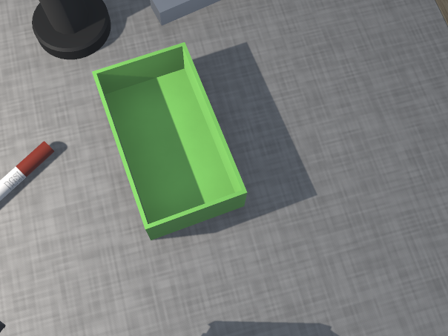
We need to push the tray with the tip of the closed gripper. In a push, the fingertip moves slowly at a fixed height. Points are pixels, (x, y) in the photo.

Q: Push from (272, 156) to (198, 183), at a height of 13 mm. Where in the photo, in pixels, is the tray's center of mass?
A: (168, 141)

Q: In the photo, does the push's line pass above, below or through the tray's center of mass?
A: Below it

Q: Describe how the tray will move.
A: It slides, and turns clockwise by about 20° (seen from above).
